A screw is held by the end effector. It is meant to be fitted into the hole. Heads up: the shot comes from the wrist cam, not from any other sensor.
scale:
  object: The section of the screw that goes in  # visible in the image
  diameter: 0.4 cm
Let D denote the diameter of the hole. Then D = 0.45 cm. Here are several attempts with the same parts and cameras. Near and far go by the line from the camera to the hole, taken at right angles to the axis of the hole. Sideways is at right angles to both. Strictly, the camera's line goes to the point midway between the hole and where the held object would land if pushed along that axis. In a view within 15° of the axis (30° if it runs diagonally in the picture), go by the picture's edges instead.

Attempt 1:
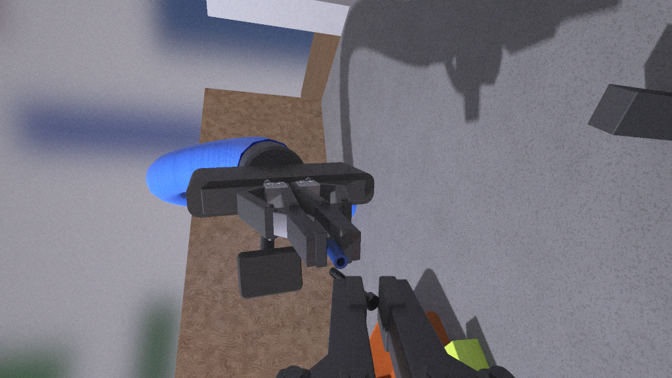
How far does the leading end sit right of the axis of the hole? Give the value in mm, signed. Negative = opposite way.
-6.6
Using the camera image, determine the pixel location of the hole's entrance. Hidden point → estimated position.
(341, 262)
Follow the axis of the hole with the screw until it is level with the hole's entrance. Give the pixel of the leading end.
(327, 262)

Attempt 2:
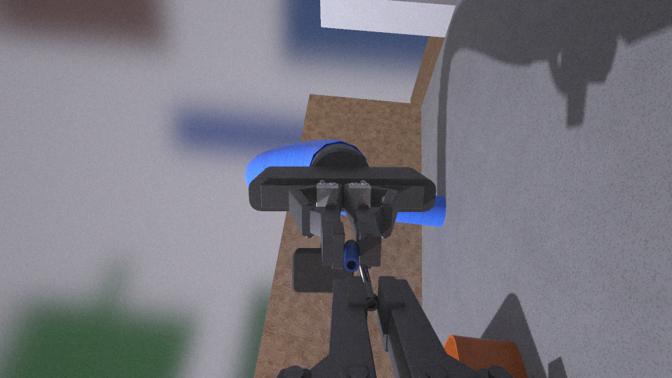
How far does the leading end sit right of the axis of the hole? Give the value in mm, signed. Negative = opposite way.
+5.4
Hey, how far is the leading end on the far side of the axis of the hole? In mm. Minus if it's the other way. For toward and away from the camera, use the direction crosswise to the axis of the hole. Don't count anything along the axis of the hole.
+0.7
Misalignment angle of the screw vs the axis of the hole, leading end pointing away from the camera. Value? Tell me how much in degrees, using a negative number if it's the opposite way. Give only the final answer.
-1
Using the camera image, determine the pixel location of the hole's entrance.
(351, 265)
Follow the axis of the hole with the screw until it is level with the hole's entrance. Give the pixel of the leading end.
(363, 266)

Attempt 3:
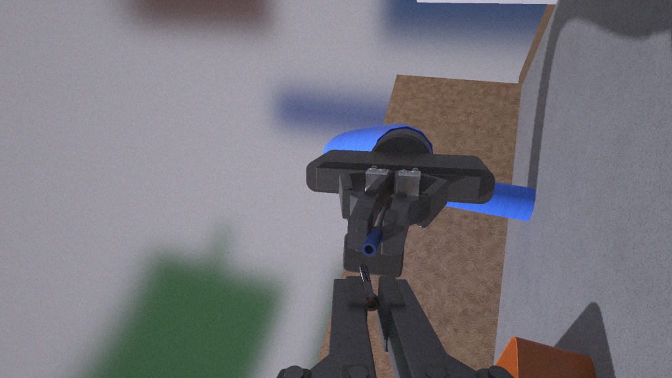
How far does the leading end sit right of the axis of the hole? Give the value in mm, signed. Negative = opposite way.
+1.4
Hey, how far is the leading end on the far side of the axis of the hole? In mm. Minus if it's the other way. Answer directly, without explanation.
+2.8
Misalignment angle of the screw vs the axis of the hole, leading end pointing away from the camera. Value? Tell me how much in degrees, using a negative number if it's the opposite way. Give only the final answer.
+9
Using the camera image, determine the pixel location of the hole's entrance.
(368, 249)
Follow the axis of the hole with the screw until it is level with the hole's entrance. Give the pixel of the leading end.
(369, 255)

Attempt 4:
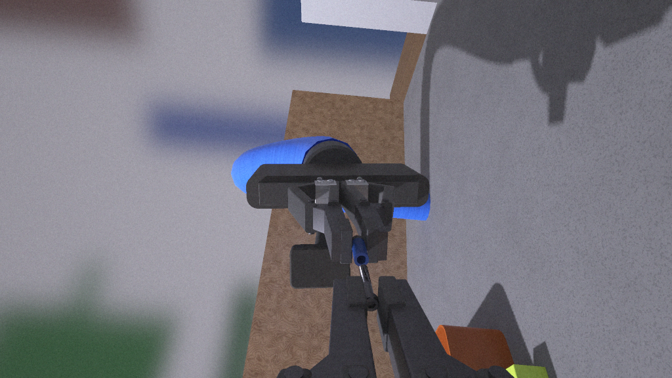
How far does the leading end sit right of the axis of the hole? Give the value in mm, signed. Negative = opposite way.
0.0
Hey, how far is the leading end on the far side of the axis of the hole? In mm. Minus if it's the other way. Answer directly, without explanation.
0.0
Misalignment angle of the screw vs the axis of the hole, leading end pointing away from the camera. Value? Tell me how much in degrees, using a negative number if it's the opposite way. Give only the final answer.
0
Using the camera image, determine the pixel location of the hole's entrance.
(361, 259)
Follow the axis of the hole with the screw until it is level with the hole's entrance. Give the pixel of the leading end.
(361, 259)

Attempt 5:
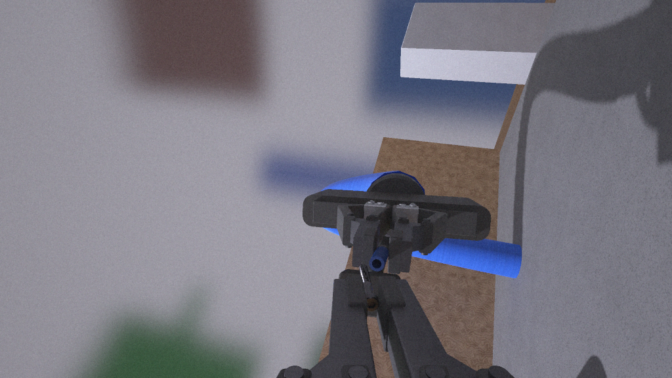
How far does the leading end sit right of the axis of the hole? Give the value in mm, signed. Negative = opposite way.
-4.5
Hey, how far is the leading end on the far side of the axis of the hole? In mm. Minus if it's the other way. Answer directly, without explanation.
+2.7
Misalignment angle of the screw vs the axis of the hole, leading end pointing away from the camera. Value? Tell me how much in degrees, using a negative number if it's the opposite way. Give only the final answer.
-1
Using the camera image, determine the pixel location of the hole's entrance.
(376, 263)
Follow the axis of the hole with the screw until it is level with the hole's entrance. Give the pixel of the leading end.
(365, 263)

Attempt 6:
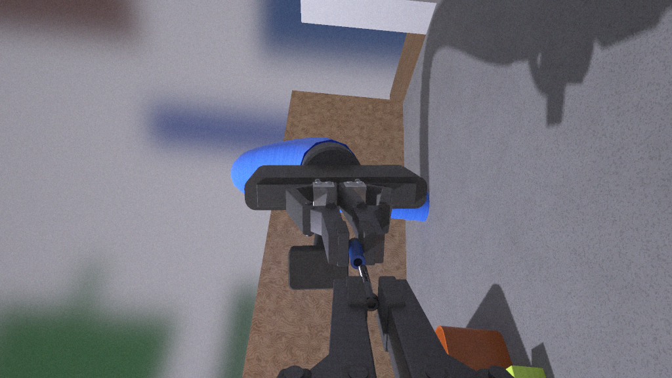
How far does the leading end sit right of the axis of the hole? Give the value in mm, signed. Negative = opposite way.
+1.5
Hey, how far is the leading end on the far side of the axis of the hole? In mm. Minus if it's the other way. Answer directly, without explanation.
-1.3
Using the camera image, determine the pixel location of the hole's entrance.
(357, 262)
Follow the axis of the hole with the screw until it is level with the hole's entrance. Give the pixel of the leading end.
(360, 259)

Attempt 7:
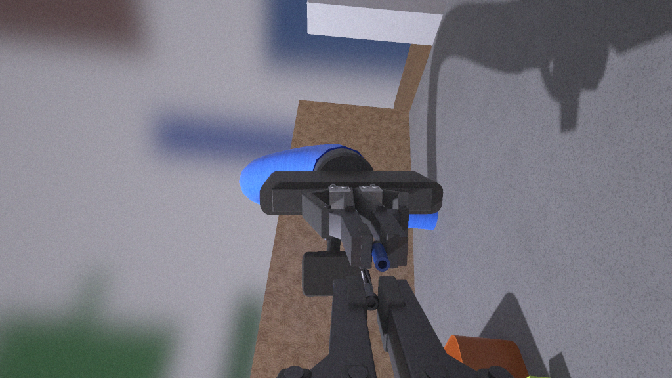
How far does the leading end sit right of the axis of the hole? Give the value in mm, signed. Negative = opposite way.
-8.9
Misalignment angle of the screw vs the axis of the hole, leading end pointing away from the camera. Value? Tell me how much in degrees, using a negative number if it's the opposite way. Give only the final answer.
+3
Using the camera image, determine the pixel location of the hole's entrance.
(382, 264)
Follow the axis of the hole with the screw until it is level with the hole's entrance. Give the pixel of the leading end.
(363, 266)

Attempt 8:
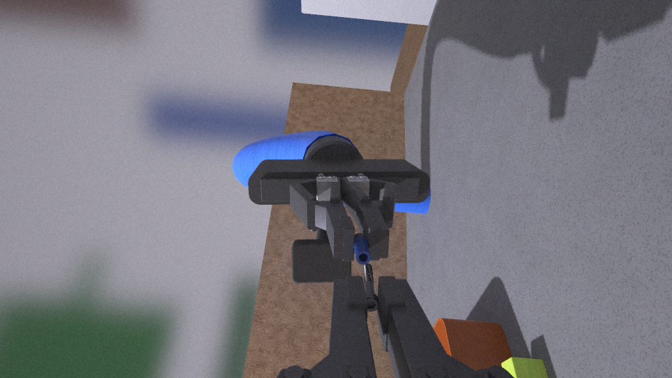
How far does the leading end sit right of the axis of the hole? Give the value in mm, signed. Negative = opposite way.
+1.1
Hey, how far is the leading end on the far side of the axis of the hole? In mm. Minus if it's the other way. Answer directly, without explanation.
-0.9
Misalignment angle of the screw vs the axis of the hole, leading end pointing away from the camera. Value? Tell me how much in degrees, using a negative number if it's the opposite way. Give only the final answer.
+1
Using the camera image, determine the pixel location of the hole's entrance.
(363, 257)
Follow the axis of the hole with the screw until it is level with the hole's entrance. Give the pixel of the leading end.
(365, 255)
